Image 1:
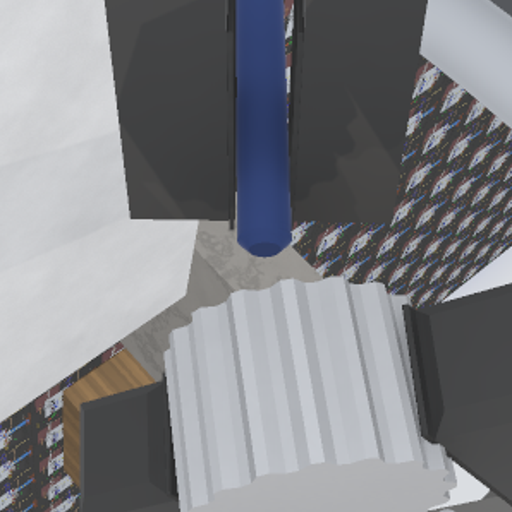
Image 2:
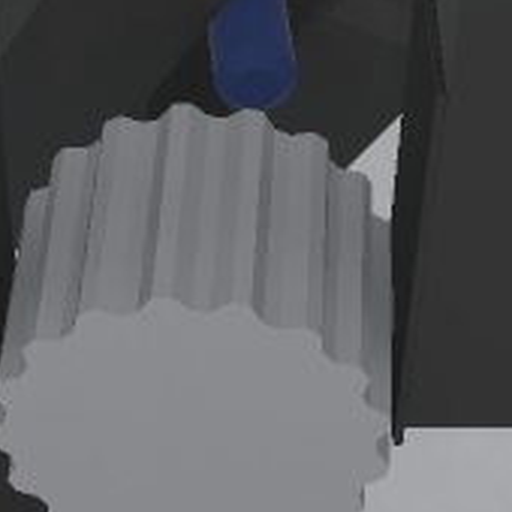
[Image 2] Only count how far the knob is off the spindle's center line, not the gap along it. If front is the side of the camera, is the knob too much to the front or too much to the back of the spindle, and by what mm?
Too much to the back, 2.9 mm.
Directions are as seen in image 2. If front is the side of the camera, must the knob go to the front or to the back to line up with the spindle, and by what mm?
To the front, 2.9 mm.
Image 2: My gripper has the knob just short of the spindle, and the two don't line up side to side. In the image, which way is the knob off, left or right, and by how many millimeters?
Left, 4.8 mm
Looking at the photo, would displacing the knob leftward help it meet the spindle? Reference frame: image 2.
No
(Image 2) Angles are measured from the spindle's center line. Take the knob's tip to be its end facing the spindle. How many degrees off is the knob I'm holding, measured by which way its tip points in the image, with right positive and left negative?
8°
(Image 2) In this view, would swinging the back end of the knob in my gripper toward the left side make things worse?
Yes
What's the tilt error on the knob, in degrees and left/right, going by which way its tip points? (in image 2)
8° right
